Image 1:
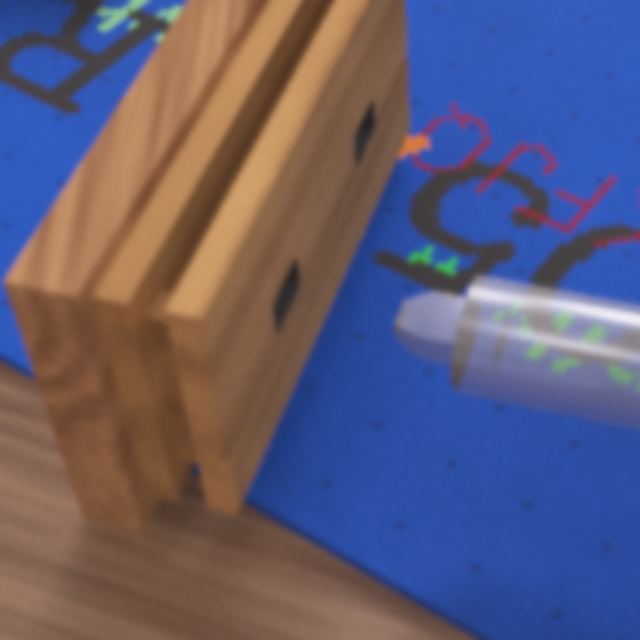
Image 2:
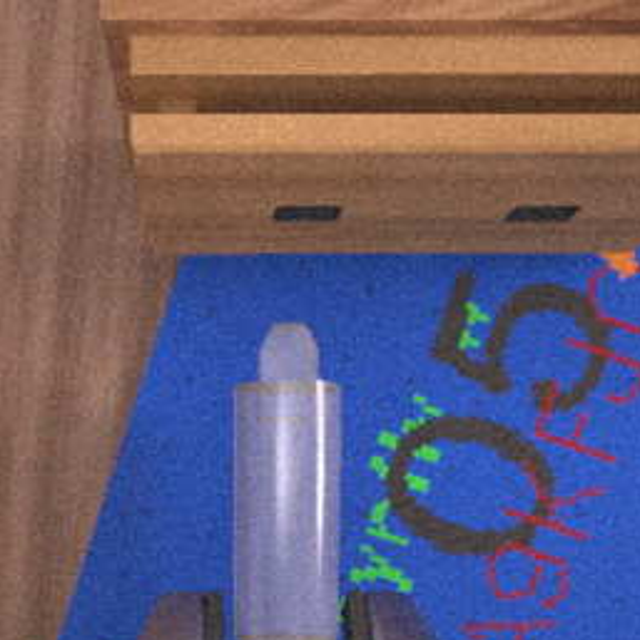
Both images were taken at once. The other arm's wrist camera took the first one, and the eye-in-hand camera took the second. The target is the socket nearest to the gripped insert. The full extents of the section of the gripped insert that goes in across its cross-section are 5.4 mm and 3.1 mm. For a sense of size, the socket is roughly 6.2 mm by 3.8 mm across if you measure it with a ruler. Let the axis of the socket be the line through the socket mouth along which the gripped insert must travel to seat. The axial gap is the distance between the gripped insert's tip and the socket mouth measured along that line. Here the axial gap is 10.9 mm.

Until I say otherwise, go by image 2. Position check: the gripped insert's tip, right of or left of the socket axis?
Left

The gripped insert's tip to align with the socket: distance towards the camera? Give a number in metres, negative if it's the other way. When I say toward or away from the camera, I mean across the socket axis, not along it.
-0.0020

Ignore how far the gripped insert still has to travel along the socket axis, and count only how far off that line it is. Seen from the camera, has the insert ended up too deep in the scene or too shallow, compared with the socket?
Too shallow

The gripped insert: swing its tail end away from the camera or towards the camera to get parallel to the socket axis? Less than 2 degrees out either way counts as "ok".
ok
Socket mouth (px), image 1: [286, 295]
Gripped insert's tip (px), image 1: [400, 319]
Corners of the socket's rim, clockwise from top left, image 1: [296, 254], [300, 285], [276, 335], [272, 304]
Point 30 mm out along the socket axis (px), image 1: [629, 362]
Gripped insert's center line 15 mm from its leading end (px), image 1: [577, 354]
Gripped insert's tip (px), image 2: [288, 326]
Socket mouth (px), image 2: [307, 214]
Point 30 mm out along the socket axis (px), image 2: [303, 528]
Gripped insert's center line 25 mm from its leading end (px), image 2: [286, 589]
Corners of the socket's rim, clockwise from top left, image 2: [276, 206], [343, 206], [336, 221], [272, 221]
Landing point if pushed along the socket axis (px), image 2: [289, 206]
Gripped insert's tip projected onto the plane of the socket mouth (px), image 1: [277, 295]
